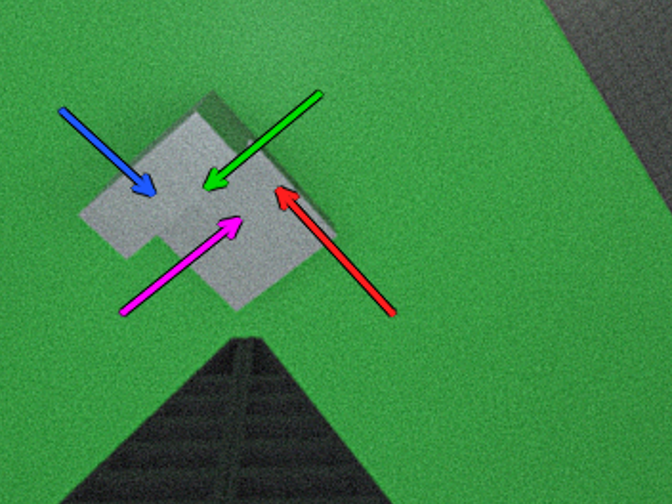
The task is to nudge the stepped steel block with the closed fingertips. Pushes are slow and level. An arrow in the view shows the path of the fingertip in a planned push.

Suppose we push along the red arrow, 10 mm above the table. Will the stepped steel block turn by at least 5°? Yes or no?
Yes
